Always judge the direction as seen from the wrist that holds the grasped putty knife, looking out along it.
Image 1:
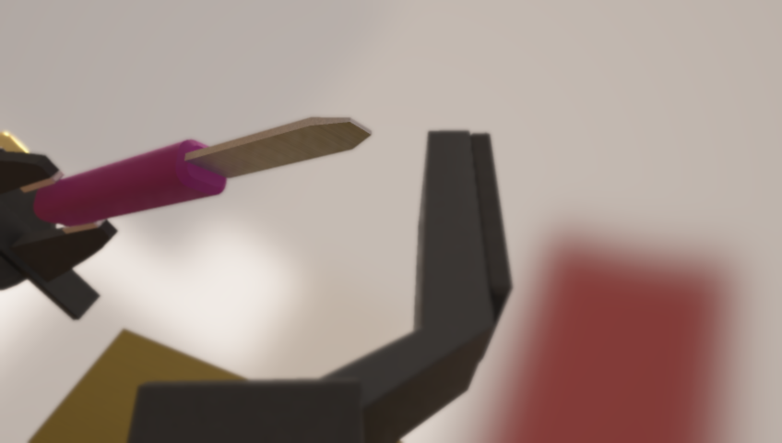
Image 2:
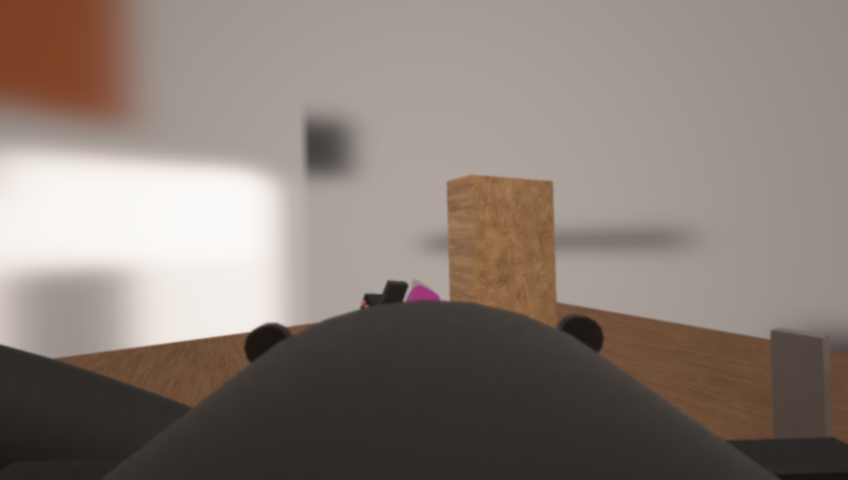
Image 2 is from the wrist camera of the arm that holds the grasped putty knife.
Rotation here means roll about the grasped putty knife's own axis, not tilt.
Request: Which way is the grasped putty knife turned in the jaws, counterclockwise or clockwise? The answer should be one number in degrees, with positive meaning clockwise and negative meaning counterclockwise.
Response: 32

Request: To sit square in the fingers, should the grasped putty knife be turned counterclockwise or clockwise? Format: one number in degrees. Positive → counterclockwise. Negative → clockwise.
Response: 32
